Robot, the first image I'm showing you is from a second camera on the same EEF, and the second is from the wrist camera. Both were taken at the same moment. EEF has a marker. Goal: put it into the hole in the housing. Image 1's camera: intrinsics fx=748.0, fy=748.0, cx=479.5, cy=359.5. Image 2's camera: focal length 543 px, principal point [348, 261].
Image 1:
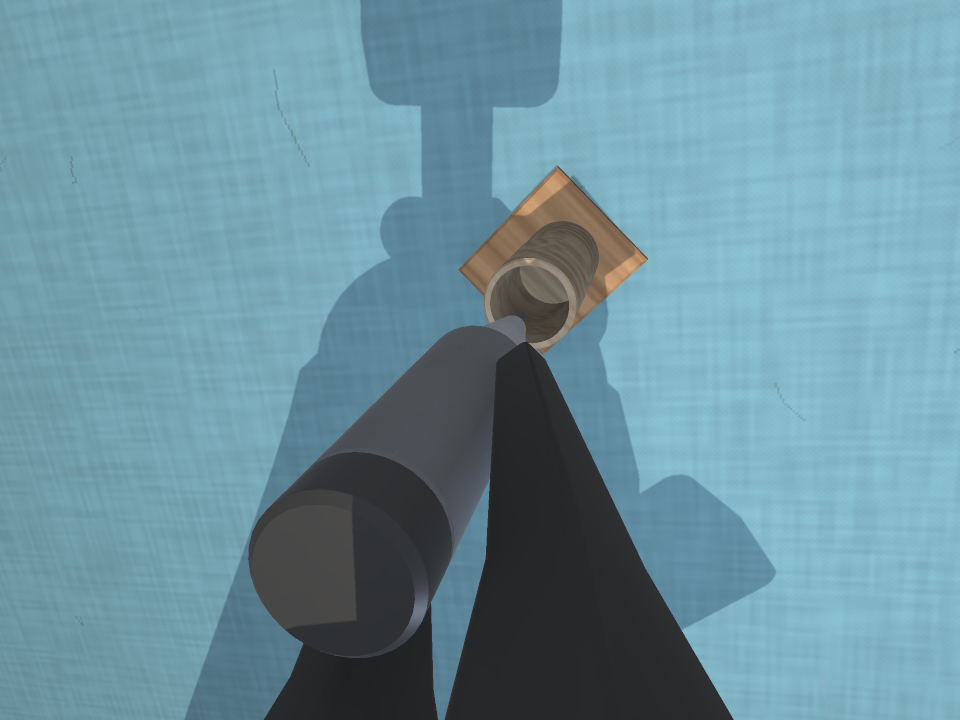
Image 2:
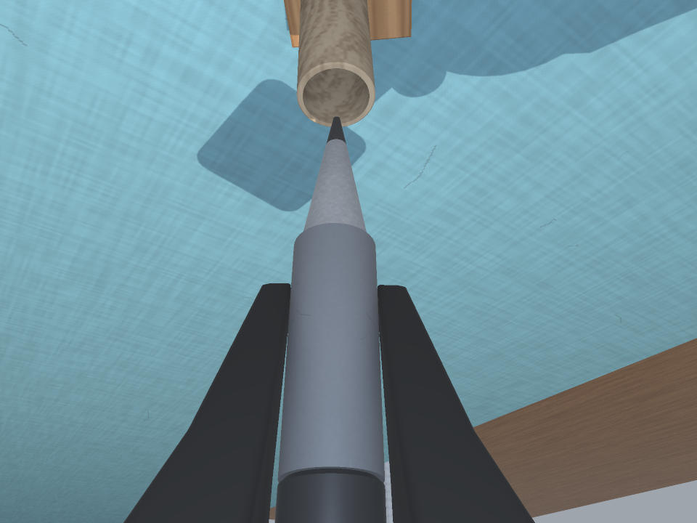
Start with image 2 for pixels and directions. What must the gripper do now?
It's lined up and straight, so push it straight in.

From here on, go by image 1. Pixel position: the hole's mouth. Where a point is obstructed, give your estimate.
[529, 305]

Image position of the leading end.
[521, 315]

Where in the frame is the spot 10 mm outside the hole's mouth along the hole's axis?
[521, 316]

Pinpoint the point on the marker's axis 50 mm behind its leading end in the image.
[467, 392]

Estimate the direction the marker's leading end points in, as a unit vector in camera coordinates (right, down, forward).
[0.22, -0.30, 0.93]

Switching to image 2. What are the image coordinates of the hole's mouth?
[336, 97]

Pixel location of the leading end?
[336, 119]

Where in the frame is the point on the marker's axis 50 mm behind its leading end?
[334, 274]

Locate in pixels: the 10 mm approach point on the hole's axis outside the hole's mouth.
[336, 121]

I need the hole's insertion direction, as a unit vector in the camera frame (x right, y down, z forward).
[-0.03, -0.81, 0.58]

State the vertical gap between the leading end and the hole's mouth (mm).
9 mm

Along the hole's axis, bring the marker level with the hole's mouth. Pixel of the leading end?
[336, 97]

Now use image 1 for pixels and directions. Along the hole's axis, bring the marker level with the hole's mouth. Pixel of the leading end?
[529, 304]

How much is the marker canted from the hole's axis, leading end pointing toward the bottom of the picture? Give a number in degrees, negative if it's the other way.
1.4

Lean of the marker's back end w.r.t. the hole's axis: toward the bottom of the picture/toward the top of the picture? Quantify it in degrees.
up, 1.4°

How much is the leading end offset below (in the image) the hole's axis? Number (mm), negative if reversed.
0
